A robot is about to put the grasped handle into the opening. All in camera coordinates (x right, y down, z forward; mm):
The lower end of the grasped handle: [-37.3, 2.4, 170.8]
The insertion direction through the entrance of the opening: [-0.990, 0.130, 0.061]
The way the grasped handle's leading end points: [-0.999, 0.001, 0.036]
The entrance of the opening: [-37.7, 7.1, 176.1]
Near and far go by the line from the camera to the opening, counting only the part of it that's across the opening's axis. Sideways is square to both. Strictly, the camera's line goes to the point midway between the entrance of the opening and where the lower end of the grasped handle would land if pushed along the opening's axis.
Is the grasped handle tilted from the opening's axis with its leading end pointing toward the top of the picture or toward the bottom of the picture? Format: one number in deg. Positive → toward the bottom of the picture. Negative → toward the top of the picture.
-7.4
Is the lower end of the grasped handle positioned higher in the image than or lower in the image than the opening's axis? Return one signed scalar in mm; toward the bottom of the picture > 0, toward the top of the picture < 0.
-4.5
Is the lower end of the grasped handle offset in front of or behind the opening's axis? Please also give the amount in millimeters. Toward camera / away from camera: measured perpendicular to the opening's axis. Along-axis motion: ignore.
in front, 5.2 mm
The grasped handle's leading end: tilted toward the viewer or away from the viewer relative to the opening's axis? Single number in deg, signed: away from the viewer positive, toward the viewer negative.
-1.4
